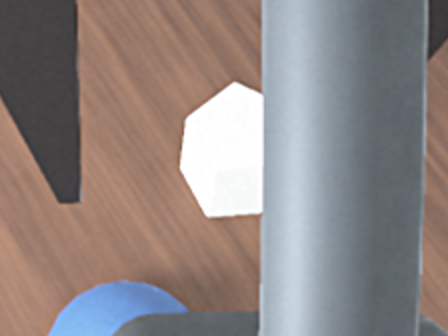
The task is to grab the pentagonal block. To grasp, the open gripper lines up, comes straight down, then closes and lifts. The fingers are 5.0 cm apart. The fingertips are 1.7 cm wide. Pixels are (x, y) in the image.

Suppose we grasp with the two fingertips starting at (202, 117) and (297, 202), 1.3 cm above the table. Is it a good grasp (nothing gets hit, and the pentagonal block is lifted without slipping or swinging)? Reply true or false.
true
